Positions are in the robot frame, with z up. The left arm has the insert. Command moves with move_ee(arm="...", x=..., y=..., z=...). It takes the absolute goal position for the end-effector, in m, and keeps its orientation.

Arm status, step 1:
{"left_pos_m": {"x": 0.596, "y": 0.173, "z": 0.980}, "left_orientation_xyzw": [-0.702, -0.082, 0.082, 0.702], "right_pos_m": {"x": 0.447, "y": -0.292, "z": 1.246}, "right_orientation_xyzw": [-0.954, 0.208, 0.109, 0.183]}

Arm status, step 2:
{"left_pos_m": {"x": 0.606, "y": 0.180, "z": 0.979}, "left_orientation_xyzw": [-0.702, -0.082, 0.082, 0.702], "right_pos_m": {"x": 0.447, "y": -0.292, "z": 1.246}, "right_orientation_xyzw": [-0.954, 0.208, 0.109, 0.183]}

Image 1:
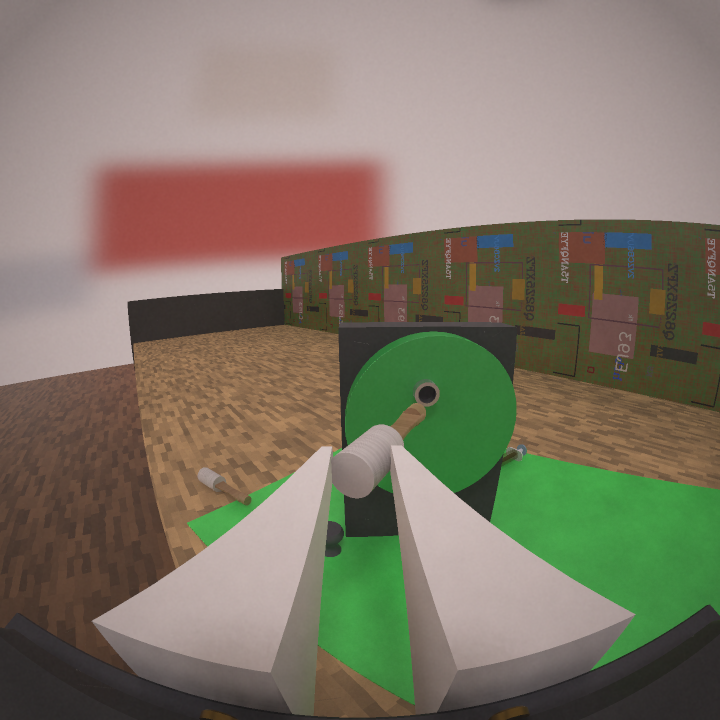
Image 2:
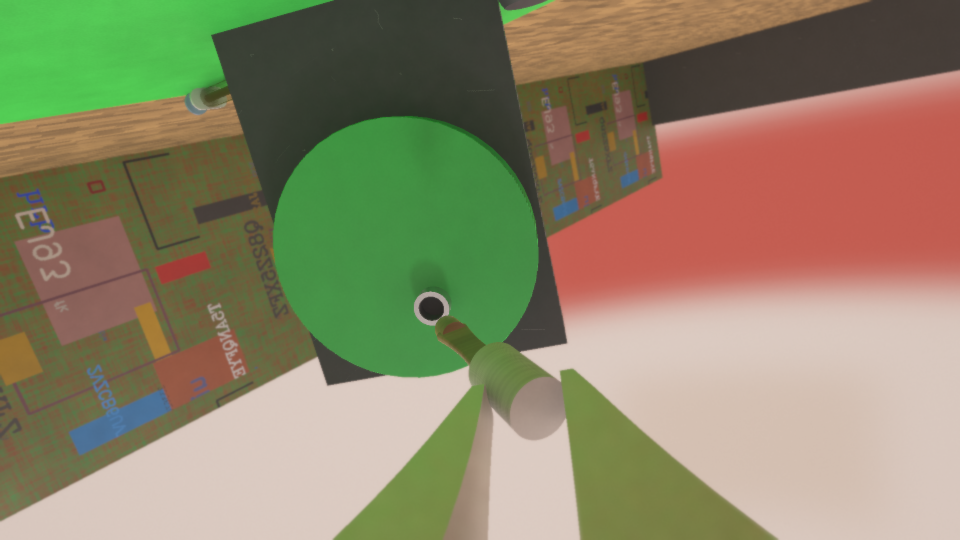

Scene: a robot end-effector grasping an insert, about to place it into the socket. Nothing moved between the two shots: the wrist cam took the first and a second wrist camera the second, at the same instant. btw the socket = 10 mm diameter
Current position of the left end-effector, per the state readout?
{"x": 0.606, "y": 0.180, "z": 0.979}
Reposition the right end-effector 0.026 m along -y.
move_ee(arm="right", x=0.447, y=-0.318, z=1.246)
